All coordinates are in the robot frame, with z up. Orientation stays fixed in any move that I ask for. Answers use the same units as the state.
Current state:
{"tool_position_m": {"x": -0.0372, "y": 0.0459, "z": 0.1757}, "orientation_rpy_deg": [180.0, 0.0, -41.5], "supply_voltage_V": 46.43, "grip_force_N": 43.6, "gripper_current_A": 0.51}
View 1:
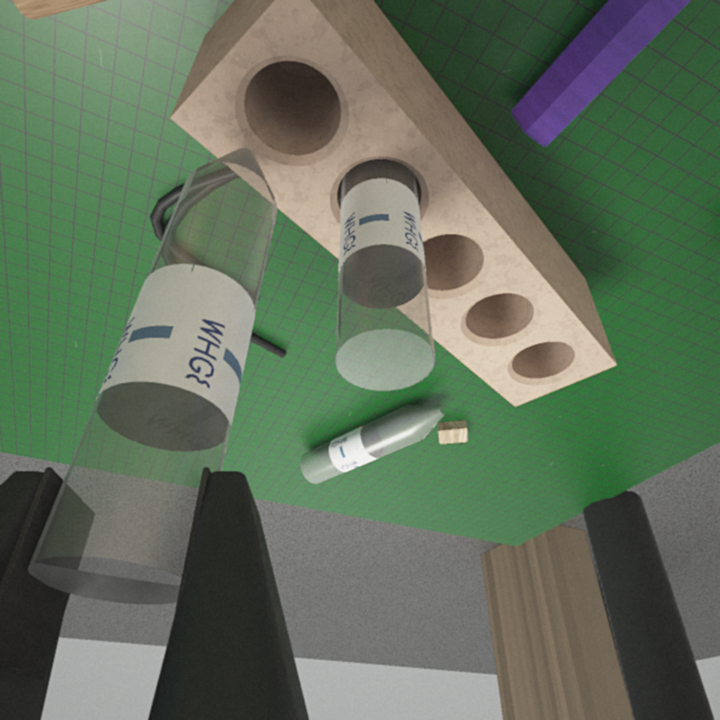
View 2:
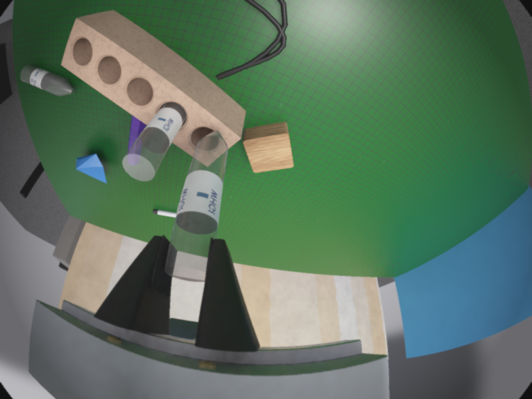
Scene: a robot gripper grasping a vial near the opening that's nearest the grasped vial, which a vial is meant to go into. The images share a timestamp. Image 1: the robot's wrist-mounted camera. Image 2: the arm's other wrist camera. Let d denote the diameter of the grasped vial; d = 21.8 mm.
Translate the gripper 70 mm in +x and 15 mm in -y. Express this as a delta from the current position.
{"x": 0.0700, "y": -0.0150, "z": 0.0000}
